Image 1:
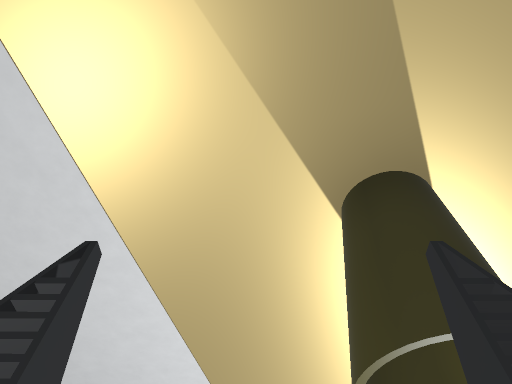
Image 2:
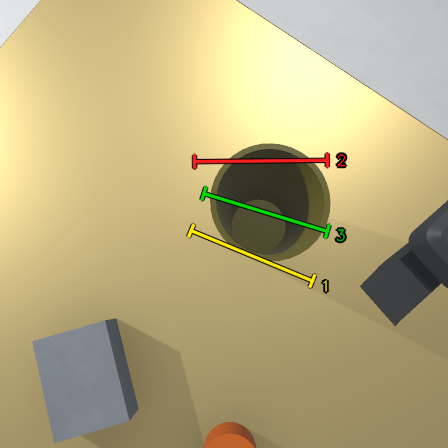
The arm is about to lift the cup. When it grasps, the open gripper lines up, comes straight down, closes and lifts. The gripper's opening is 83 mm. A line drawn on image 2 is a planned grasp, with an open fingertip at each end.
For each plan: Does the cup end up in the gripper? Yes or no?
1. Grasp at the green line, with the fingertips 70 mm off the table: Yes
